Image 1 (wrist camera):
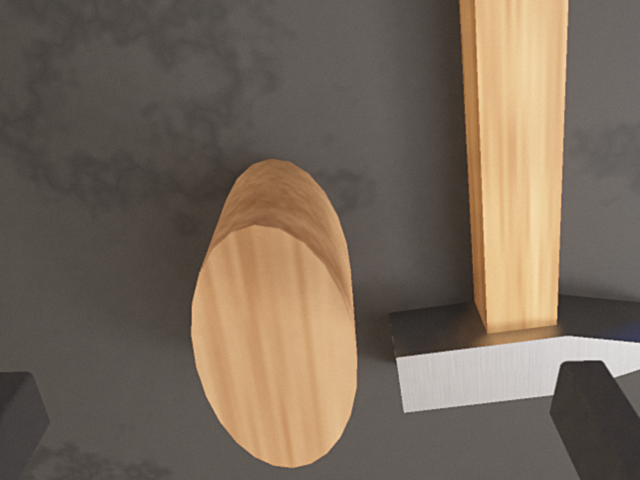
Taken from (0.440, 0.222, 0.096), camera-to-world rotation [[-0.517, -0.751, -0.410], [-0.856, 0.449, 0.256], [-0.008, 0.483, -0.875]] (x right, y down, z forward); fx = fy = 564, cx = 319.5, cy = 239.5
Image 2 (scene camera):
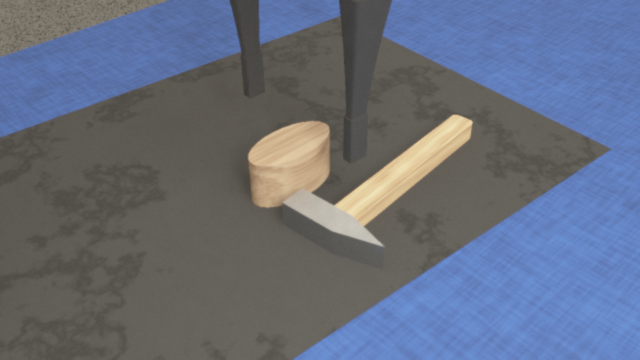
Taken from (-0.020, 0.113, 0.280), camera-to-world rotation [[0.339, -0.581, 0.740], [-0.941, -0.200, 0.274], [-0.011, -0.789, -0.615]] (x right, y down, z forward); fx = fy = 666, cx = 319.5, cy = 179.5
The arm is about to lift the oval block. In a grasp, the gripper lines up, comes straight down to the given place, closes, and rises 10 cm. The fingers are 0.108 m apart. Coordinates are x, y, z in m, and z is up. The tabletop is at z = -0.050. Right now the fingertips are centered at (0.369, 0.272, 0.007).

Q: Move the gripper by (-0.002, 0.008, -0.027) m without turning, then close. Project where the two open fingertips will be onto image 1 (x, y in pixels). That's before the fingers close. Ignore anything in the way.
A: (73, 339) and (490, 330)

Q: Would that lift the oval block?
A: Yes
